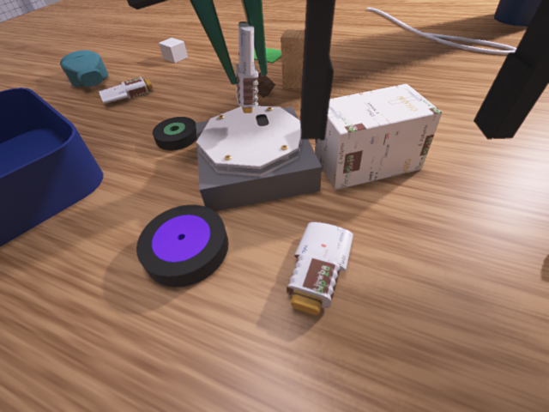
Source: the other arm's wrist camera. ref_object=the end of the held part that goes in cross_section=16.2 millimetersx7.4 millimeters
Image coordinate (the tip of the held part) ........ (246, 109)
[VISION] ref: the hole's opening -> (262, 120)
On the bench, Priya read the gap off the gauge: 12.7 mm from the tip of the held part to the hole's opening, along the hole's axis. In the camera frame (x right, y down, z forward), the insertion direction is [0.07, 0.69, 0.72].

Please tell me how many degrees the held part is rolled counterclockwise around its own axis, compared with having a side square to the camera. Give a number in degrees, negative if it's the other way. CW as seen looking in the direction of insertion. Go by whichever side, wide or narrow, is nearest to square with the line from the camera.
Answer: 7

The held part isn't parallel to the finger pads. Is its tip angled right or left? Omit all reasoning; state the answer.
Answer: Left

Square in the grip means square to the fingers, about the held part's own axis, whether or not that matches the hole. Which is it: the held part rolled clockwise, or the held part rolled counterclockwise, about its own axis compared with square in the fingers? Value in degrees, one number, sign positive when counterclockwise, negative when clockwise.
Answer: 1

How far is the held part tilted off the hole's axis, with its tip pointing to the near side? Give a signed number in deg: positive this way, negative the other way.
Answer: 6

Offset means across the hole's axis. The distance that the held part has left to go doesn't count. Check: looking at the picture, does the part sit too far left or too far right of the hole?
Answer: Too far left

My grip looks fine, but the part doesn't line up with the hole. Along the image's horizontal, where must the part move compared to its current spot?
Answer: To the right of it.

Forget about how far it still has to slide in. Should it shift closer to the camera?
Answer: No

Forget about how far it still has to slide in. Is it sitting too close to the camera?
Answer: Yes

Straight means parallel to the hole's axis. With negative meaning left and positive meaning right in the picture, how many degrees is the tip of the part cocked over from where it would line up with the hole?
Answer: -7°

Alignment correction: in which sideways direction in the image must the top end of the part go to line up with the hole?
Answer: Left

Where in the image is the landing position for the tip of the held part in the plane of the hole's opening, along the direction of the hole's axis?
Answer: (249, 123)
